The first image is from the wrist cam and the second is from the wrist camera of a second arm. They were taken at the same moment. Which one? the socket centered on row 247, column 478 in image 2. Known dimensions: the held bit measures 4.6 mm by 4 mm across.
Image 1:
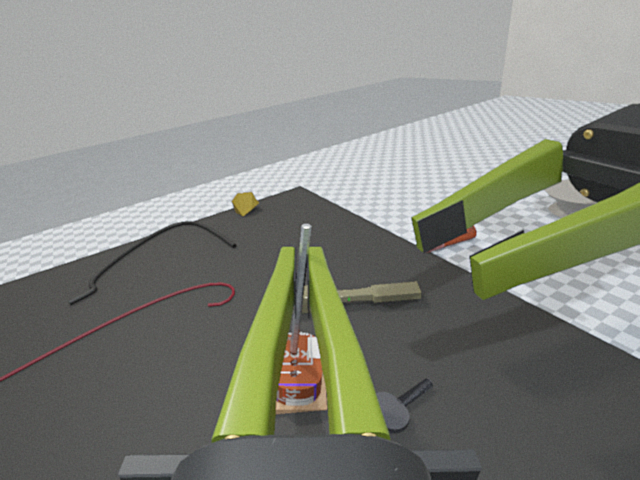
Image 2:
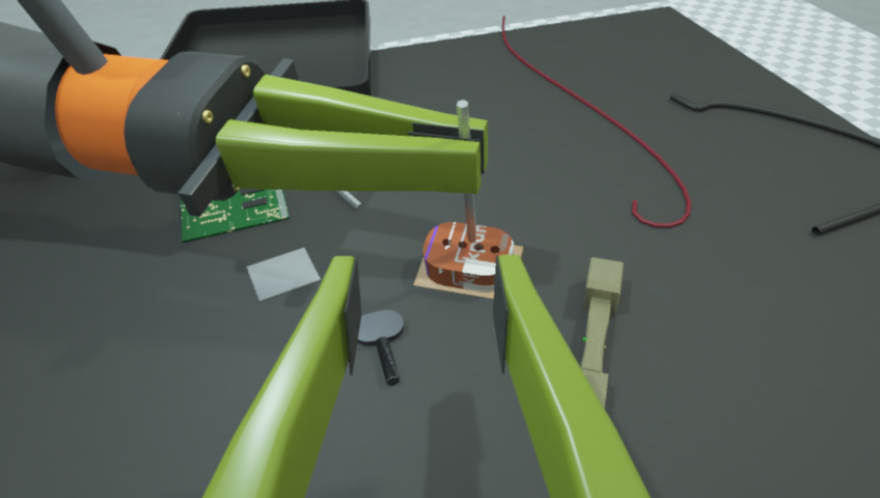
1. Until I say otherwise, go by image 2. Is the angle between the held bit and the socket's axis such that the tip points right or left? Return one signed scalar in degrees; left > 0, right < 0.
-0.8
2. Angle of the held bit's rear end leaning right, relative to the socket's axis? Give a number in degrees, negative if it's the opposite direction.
-0.8
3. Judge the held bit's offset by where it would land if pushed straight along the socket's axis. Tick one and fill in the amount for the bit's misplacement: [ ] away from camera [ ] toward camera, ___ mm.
Away from camera, 1.1 mm
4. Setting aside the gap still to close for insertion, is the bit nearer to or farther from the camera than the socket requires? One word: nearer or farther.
farther
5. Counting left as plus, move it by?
-3.0 mm
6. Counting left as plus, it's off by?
3.0 mm
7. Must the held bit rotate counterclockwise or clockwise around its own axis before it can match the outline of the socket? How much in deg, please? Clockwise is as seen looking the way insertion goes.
Unclear from this view: somewhere between 19.0 degrees clockwise and 13.0 degrees counterclockwise. A closer look or another angle would help.
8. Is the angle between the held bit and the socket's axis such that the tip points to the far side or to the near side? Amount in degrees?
Far side, 4.0 degrees
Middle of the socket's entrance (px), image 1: [294, 352]
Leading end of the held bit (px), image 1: [293, 350]
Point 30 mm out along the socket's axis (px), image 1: [294, 314]
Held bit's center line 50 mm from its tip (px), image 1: [300, 282]
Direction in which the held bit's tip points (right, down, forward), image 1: [-0.10, 0.87, 0.49]
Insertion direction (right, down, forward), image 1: [-0.02, 0.87, 0.50]
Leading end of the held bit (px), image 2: [472, 239]
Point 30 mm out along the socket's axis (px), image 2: [477, 203]
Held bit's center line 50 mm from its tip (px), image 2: [467, 167]
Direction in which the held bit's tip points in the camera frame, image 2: [0.09, 0.60, 0.80]
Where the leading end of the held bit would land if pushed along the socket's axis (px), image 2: [472, 245]
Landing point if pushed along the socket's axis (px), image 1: [293, 356]
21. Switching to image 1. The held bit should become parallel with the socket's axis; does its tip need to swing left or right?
Right
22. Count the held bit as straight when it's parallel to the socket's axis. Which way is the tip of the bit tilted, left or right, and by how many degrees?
Left, 4.1 degrees
